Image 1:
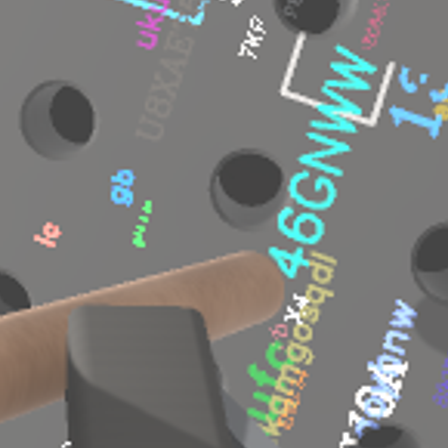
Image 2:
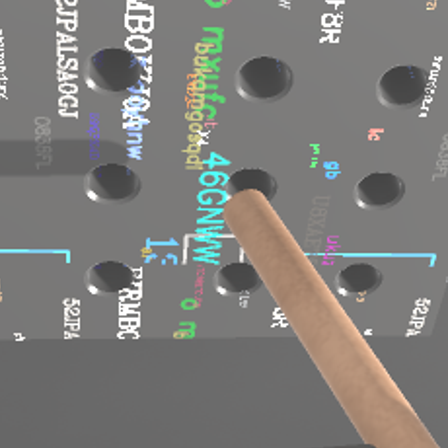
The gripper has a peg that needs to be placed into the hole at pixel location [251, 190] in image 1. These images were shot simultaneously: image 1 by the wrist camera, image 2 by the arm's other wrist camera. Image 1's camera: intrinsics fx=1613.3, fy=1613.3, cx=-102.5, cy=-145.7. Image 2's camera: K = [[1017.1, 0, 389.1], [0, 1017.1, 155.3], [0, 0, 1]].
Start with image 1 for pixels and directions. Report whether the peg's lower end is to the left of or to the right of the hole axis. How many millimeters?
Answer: 0.3 mm left

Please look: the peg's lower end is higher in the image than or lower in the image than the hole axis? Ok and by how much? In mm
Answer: 7.0 mm lower

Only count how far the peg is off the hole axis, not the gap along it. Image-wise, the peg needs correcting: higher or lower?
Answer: Higher

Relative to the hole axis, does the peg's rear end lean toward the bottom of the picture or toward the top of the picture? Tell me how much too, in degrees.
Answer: 1 degree up

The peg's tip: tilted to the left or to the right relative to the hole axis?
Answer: right

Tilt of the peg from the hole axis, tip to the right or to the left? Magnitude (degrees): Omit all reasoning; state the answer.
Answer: 19 degrees right
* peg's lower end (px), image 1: (250, 286)
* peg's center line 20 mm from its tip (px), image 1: (158, 316)
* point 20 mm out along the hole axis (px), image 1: (252, 210)
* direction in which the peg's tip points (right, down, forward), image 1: [0.52, 0.12, 0.85]
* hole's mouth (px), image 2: (250, 188)
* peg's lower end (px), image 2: (244, 208)
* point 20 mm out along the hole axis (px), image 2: (260, 295)
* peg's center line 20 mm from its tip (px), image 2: (312, 311)
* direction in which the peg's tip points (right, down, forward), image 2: [-0.48, -0.54, 0.69]
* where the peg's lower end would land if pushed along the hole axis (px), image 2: (239, 150)
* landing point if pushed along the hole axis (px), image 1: (250, 269)

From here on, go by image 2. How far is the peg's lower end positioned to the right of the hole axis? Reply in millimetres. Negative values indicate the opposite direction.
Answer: -1.0
